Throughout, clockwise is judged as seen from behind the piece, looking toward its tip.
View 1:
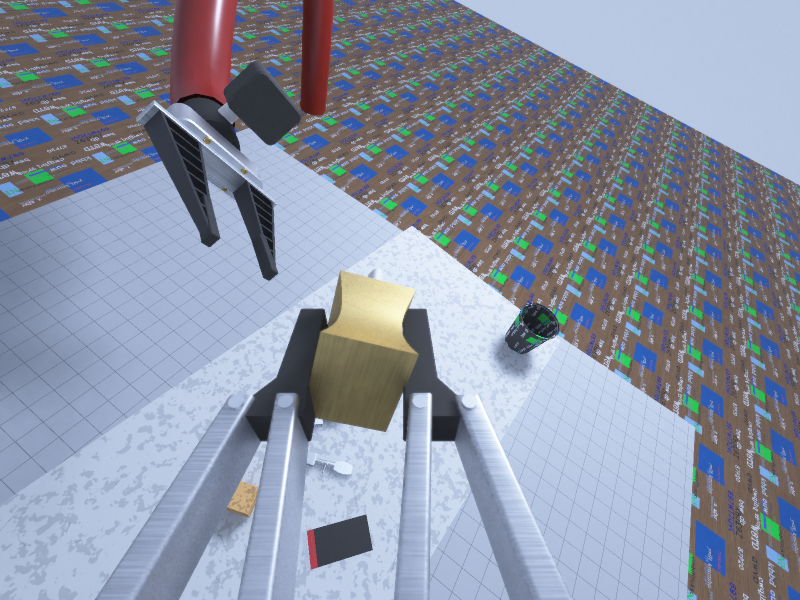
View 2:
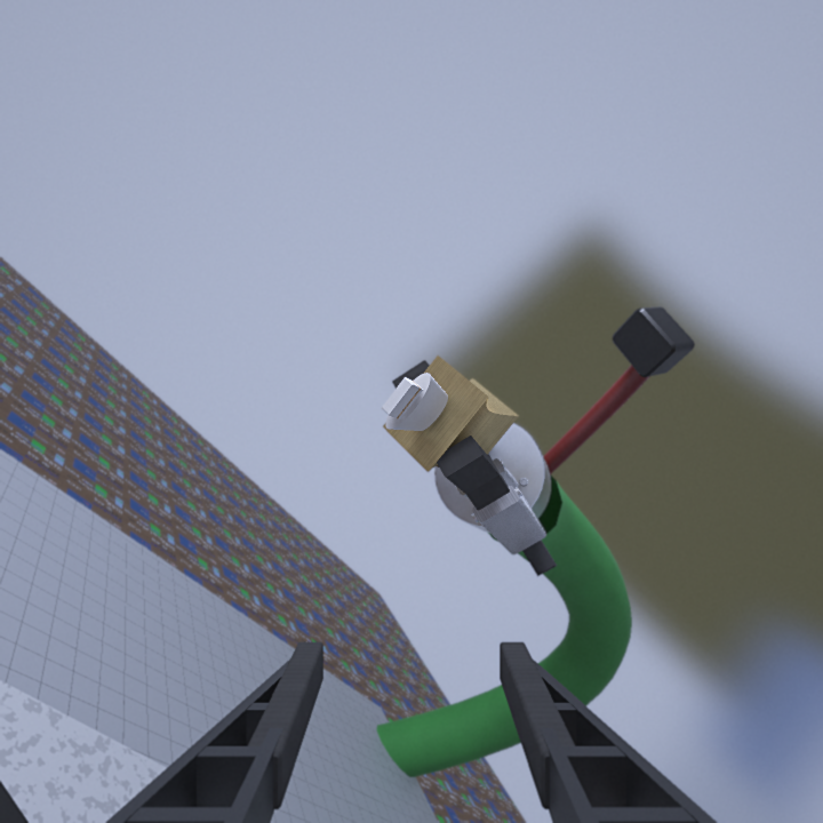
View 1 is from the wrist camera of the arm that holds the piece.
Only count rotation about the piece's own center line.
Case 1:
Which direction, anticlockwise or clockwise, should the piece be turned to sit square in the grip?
anticlockwise
